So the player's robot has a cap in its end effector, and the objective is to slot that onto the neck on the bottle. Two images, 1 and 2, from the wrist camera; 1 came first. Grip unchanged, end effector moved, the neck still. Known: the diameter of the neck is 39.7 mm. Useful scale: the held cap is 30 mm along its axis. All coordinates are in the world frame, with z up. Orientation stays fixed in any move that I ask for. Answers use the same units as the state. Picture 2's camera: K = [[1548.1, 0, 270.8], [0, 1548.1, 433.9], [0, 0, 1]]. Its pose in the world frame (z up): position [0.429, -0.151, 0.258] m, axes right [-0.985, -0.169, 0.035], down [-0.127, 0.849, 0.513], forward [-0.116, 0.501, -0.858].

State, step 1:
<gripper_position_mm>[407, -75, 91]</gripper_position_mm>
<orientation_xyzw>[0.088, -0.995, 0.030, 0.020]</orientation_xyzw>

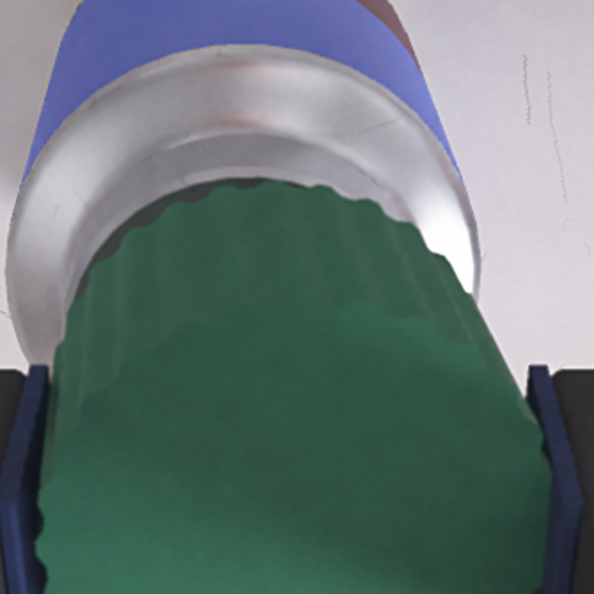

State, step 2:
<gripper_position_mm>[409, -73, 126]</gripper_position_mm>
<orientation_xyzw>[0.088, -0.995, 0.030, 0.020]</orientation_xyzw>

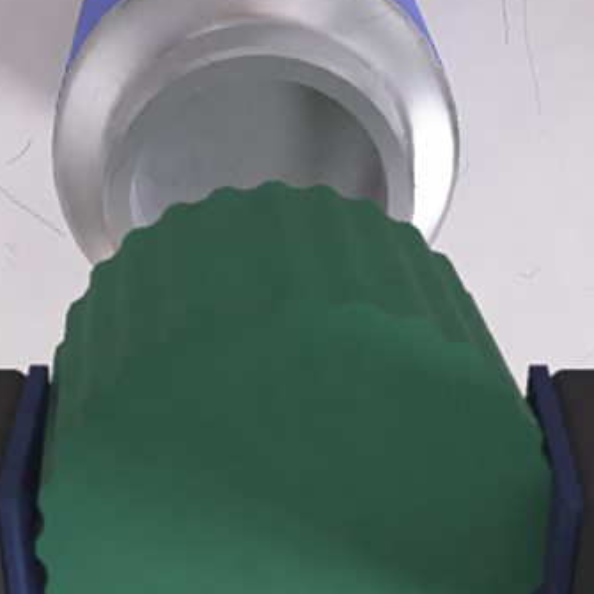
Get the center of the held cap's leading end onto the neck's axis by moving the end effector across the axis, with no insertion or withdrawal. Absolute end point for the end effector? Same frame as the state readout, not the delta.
[410, -78, 126]
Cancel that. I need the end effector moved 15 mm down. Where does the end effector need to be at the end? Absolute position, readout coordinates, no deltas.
[409, -73, 111]
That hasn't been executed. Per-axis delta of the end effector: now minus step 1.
[2, 2, 35]
